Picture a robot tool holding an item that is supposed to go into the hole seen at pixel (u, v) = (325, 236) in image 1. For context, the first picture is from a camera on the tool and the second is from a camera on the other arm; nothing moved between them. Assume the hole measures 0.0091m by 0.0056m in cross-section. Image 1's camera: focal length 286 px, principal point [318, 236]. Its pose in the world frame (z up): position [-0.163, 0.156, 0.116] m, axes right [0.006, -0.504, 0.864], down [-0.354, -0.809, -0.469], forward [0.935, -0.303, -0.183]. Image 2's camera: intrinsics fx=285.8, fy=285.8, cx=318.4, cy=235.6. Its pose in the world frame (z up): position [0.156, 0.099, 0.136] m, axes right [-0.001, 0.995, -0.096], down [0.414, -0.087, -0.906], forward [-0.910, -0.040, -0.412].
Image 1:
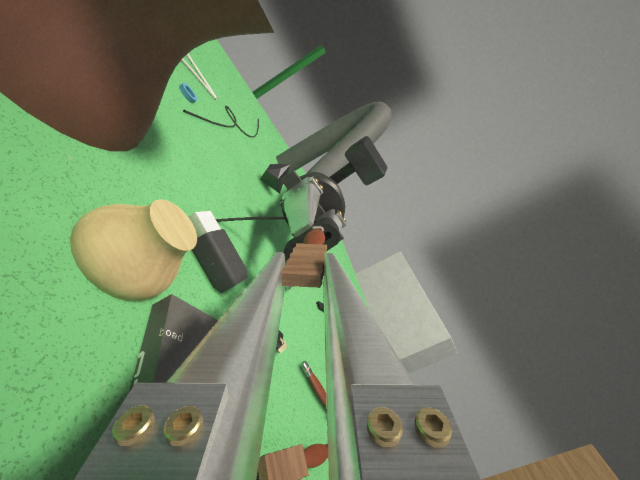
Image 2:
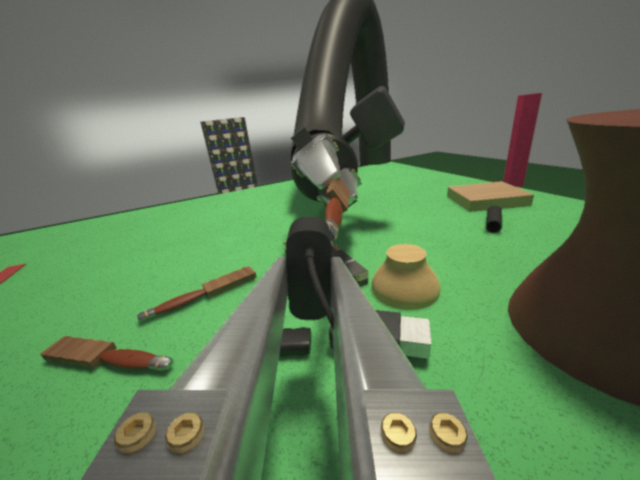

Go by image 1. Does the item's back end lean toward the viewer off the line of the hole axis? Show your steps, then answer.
Tip at [317, 228]
50 mm back along its center line: [311, 249]
If it were straight, that would be at [317, 258]
The difference has a component of 9.1 px toward the viewer
At about 1.66 px/mm, that's 9.1 / 1.66 = 5.5 mm
Its back end leans asin(5.5 / 50) = 6° that way, so its tip points away from the viewer
So: yes
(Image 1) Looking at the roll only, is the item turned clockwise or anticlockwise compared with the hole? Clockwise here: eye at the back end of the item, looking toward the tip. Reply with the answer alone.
clockwise
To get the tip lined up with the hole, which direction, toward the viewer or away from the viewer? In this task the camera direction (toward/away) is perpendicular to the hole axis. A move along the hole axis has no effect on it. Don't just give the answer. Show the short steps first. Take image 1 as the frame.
Image 1: tip at [317, 228], hole at [325, 236]
Image 2: tip at [329, 235], hole at [310, 235]
Let g be the gap along the axis, d the offset away from image 1's camera, and s the offset to the right in image 1
s ≈ -5.6 mm
In image 1 it looks -6.0 mm out along the axis: 0.35 g + 0.93 d + 0.04 s = -6.0
In image 2 it looks 0.9 mm out along the axis: 0.42 g - 0.56 d + 0.72 s = 0.9
Solving: g = 2.3 mm, d = -7.1 mm
So: away
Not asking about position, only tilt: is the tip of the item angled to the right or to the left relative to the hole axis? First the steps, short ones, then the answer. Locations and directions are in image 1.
Tip at [317, 228]
50 mm back along its center line: [311, 249]
If it were straight, that would be at [317, 258]
The difference has a component of 5.9 px to the left
At about 1.82 px/mm, that's 5.9 / 1.82 = 3.2 mm
Its back end leans asin(3.2 / 50) = 4° that way, so its tip points to the right
So: right
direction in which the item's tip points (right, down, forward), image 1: [0.07, -0.25, 0.97]
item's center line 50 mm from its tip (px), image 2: [336, 202]
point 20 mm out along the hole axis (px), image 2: [311, 220]
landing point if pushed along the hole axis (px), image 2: [329, 237]
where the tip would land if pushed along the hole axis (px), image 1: [317, 227]
